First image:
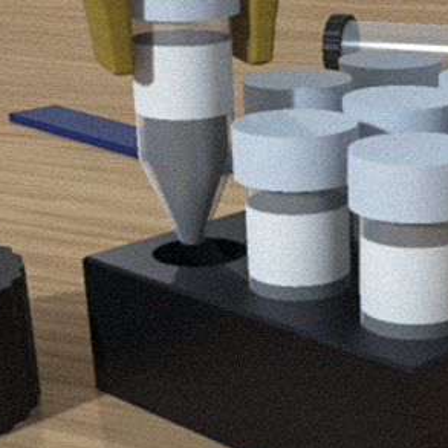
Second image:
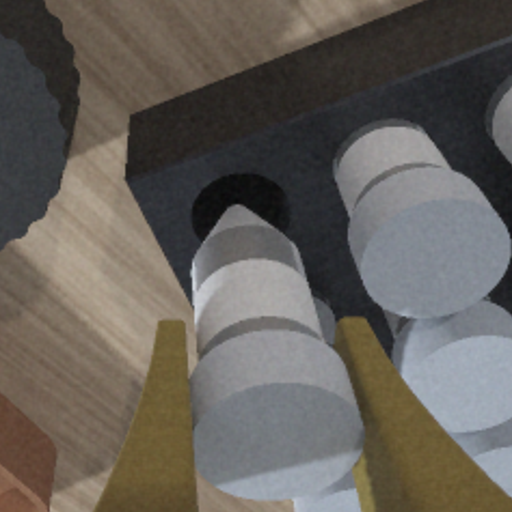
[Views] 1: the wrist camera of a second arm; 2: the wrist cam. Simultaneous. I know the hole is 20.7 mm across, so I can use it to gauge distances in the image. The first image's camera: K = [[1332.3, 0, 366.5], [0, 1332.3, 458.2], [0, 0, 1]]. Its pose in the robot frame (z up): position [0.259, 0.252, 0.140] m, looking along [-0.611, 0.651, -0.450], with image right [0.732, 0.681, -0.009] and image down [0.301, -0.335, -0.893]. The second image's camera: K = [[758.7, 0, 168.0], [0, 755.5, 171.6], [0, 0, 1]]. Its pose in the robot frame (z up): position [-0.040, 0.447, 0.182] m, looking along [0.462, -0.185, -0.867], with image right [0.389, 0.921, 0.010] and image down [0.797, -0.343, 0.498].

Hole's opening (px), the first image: (200, 251)
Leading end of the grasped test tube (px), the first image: (192, 240)
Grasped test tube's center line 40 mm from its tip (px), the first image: (181, 48)
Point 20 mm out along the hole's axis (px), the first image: (194, 159)
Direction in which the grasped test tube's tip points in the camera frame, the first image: [0.00, 0.89, 0.46]
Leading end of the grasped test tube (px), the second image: (236, 215)
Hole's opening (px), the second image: (240, 216)
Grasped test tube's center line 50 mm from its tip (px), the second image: (270, 405)
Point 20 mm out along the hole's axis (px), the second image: (251, 275)
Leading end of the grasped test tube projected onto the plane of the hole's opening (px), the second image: (235, 209)
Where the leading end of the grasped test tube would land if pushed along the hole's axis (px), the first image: (193, 250)
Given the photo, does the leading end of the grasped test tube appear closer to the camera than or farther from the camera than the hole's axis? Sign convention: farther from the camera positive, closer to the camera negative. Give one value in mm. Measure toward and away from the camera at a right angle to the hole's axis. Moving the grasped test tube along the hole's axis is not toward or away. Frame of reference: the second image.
-1.8
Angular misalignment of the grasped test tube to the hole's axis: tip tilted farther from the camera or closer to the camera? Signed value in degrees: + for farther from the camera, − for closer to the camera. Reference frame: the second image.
-1
